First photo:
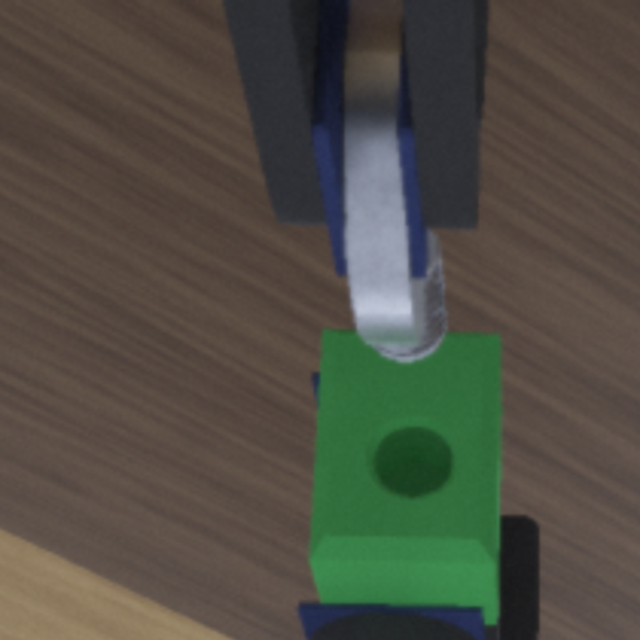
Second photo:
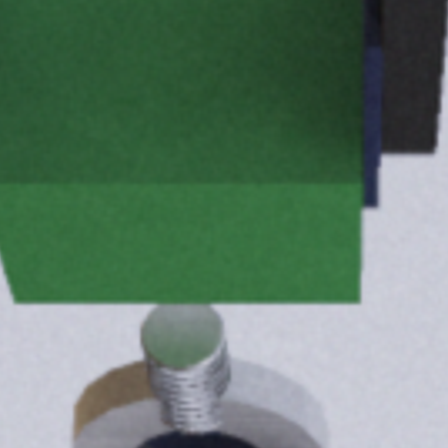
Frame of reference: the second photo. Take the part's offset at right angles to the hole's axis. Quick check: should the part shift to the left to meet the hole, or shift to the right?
It should shift to the right.

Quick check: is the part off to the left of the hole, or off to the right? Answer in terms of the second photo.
It's off to the left.

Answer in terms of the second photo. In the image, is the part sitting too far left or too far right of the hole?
Left
